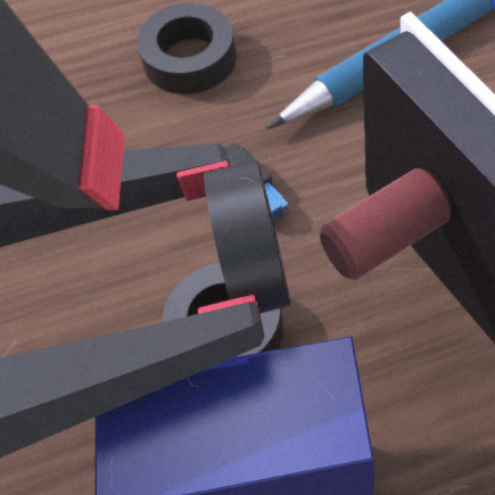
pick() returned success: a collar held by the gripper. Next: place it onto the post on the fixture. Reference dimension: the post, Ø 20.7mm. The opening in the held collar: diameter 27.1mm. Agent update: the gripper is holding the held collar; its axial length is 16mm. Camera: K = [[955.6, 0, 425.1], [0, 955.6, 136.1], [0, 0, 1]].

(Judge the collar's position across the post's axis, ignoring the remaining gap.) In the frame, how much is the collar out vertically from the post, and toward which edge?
15.9 mm, toward the top edge

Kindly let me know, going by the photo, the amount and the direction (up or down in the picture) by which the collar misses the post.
Up, 15.9 mm

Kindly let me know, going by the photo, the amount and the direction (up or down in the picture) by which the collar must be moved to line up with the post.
Down, 15.9 mm

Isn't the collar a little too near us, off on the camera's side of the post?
Yes

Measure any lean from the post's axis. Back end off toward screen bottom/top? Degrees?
Toward screen top, 18°

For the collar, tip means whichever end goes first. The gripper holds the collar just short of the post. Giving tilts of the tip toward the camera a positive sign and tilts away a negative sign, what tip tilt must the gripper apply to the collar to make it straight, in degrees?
-13°

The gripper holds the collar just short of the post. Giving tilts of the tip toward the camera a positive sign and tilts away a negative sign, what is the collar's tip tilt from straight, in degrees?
+13°

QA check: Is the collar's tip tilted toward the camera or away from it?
The tip is tilted 13° toward the camera.
